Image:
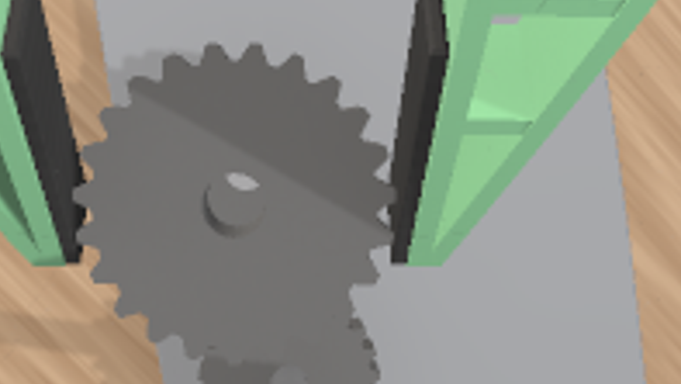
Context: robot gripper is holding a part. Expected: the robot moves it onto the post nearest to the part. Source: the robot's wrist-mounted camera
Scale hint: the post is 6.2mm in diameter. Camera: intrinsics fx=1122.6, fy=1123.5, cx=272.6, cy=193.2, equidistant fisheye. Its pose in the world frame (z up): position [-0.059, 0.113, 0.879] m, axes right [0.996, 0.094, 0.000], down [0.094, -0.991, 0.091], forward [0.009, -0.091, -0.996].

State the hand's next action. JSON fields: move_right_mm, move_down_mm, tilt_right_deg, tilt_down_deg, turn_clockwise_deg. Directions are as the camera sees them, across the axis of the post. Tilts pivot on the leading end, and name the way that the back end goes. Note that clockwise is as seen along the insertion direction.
{"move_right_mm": 0.0, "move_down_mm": -0.1, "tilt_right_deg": 0, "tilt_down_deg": 0, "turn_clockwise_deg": 0}
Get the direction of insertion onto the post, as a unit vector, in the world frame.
[0.00, 0.00, -1.00]
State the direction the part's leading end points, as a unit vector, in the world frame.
[0.00, 0.00, -1.00]
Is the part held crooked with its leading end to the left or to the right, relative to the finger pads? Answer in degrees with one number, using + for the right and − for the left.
0.0
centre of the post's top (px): (245, 168)
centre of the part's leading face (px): (237, 196)
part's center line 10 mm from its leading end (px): (233, 205)
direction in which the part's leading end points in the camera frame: [0.00, -0.09, 1.00]
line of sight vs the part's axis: 5.7°
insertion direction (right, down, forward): [0.00, -0.09, 1.00]
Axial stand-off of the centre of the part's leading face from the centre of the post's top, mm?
Can't tell exactly when looking along the axis: probably 33 to 50 mm. A side view would settle it.
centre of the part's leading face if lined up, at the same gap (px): (236, 195)
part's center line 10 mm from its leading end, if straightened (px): (233, 205)
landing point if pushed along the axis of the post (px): (246, 169)
